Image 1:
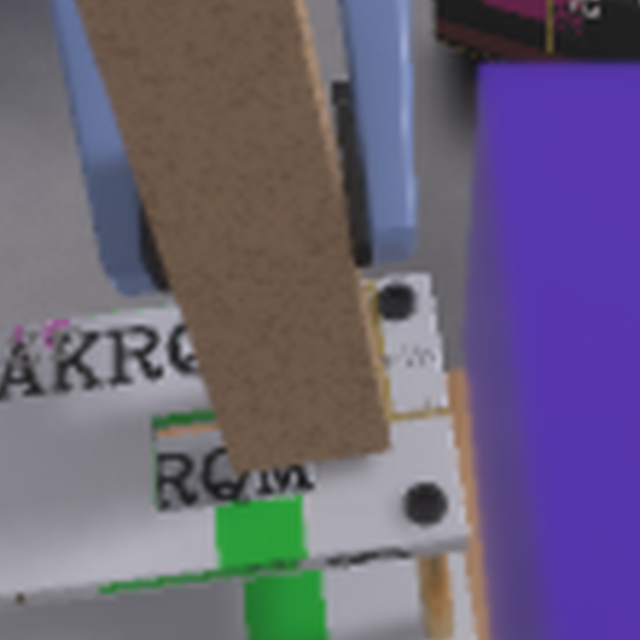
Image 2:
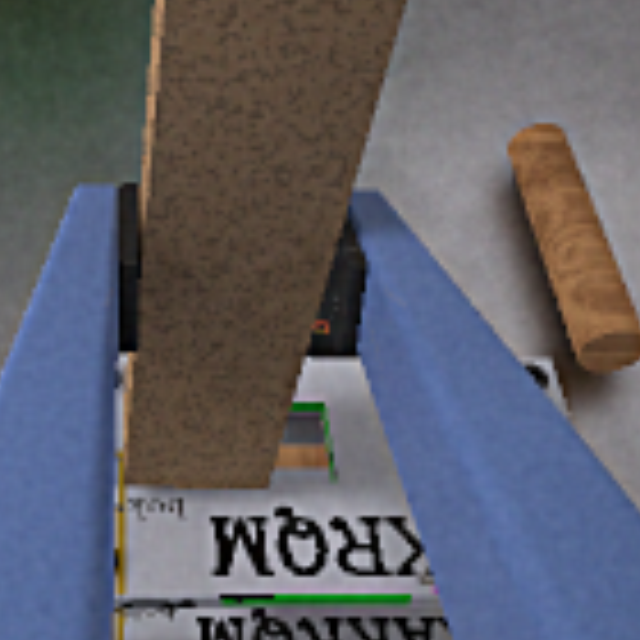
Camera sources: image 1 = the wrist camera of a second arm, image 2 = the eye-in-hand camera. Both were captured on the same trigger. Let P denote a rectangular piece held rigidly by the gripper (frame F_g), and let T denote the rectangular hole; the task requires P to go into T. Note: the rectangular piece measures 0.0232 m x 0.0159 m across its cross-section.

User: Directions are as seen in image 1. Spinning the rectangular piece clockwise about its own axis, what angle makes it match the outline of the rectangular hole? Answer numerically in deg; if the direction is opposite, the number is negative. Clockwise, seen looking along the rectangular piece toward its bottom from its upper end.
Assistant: 0.0

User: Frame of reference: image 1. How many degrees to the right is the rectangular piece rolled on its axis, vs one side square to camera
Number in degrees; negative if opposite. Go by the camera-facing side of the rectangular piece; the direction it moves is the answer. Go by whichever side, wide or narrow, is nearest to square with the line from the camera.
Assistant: -8.2

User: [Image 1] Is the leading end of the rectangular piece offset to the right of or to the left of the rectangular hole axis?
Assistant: right

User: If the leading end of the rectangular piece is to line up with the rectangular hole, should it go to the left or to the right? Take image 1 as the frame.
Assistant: left

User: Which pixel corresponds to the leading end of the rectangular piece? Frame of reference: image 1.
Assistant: (308, 414)

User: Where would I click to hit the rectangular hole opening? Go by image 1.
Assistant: (232, 454)

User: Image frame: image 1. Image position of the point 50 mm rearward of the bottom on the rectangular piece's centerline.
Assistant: (256, 224)

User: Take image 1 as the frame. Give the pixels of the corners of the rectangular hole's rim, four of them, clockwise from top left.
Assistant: (151, 416), (306, 397), (316, 493), (156, 513)

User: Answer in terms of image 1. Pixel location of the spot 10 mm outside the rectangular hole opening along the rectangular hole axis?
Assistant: (223, 419)

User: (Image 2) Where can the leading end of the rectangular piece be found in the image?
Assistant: (193, 446)

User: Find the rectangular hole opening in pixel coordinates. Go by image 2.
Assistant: (262, 440)

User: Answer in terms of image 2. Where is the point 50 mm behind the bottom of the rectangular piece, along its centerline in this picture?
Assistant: (230, 233)

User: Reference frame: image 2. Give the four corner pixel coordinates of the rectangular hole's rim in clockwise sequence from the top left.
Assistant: (191, 400), (325, 401), (336, 482), (194, 482)

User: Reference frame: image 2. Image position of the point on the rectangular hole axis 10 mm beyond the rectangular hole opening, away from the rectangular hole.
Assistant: (268, 407)

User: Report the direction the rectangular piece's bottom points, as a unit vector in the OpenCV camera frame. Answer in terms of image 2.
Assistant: [-0.07, 0.67, 0.74]

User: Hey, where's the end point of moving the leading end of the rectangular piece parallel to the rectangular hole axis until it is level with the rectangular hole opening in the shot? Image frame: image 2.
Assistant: (192, 456)

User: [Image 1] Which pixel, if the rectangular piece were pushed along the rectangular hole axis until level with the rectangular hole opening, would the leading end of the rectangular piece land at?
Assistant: (310, 425)
